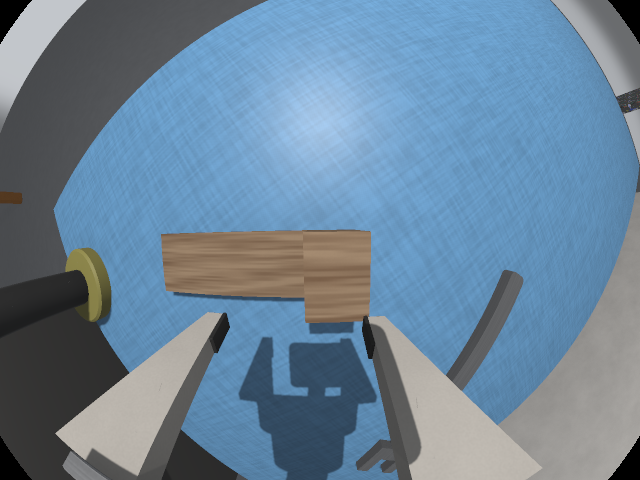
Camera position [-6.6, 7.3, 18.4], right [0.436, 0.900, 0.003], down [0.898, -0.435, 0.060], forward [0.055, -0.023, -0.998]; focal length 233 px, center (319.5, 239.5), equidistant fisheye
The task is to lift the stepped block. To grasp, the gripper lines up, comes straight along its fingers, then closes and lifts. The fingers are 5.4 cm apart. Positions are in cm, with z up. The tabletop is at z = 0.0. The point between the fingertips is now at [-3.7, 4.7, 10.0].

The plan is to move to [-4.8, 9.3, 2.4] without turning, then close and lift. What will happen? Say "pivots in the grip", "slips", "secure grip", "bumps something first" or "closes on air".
bumps something first

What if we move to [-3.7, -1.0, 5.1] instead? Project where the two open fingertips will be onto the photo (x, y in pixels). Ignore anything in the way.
[190, 319] and [264, 326]

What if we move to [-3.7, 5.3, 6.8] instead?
[258, 293] and [361, 294]
